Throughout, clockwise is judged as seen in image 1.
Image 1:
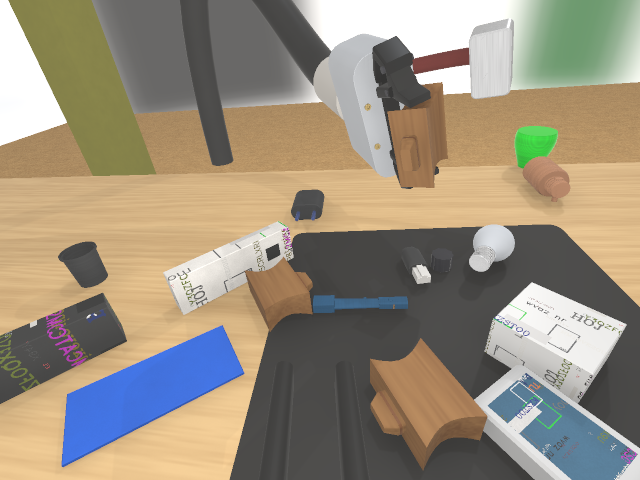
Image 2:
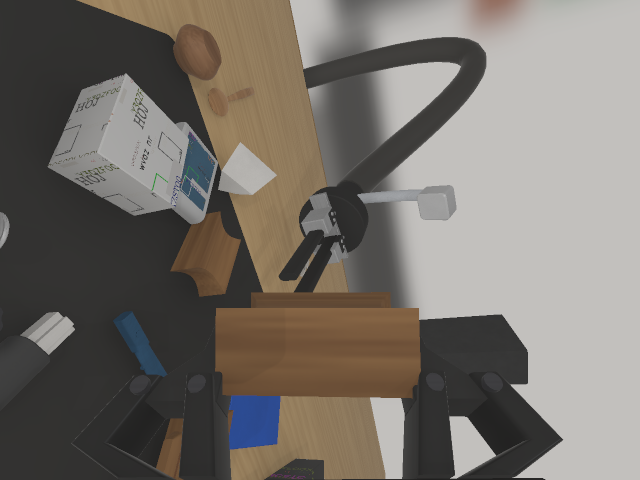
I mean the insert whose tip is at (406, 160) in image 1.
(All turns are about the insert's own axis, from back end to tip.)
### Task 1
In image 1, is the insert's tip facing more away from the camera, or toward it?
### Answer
Toward
